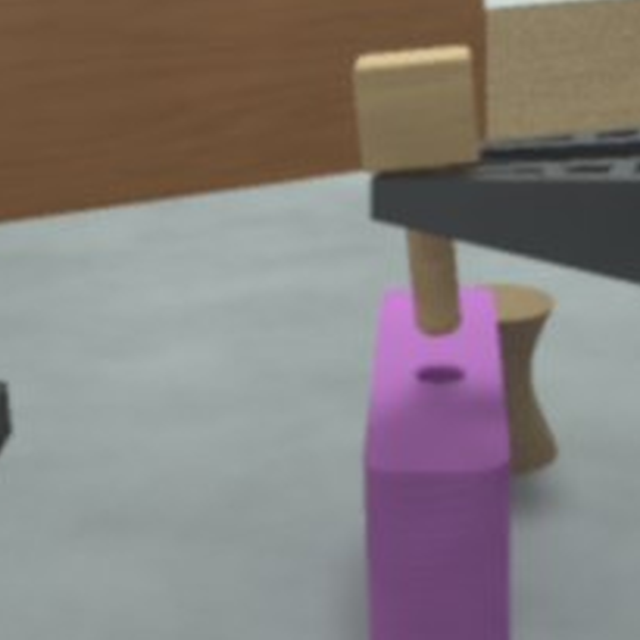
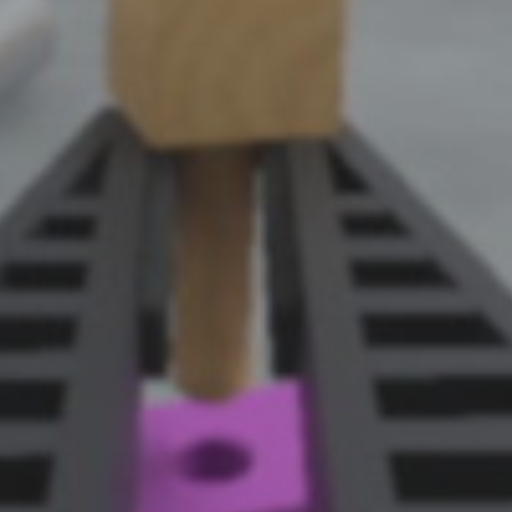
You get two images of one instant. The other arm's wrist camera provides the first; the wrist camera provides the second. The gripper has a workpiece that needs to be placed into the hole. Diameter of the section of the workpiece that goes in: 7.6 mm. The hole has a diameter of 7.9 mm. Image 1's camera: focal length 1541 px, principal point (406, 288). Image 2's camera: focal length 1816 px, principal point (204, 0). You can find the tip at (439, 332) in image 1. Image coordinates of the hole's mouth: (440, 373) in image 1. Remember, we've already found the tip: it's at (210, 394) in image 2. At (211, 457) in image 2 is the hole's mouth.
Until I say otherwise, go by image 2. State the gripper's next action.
Tilt the workpiece's back end 2 degrees left and 5 degrees to the near side, pivoting on its tip. Then guide it straight in.
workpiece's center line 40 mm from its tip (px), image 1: (415, 84)
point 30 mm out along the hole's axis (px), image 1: (437, 194)
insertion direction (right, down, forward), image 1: [0.02, 0.95, 0.31]
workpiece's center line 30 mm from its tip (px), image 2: (219, 98)
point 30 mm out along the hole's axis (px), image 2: (207, 178)
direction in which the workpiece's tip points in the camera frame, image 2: [-0.03, 0.97, 0.24]
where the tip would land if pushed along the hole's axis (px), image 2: (211, 457)
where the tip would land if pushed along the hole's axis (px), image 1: (440, 373)
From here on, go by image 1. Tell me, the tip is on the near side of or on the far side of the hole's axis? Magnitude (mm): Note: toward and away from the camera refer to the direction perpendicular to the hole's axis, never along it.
0.0 mm
